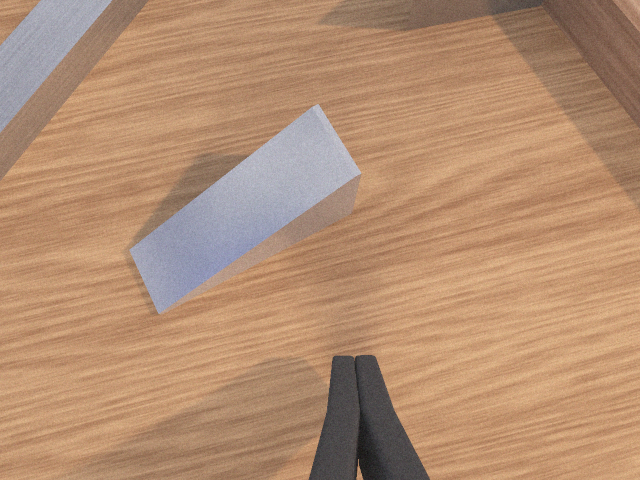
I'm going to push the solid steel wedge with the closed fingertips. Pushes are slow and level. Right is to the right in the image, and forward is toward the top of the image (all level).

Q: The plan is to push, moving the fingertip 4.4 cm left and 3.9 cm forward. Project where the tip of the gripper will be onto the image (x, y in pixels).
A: (209, 252)

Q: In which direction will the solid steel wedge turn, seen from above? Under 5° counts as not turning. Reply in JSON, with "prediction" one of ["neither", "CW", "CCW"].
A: {"prediction": "CW"}

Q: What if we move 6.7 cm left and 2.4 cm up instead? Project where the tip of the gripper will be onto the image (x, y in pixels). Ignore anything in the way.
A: (76, 391)

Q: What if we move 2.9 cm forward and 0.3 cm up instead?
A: (352, 282)
